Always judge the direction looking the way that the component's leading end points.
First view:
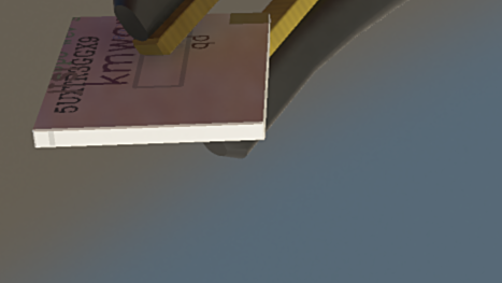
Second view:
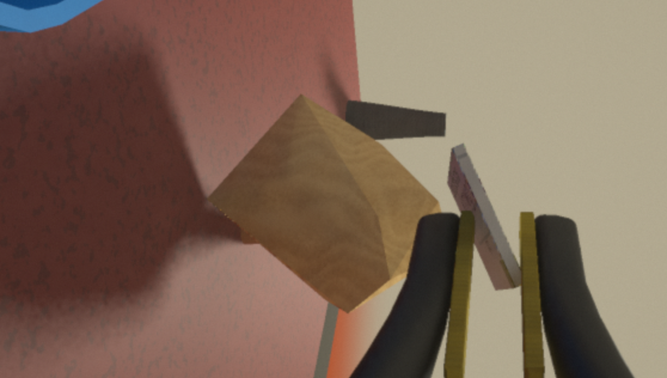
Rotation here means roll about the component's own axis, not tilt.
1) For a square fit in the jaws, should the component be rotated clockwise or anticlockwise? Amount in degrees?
clockwise, 26°
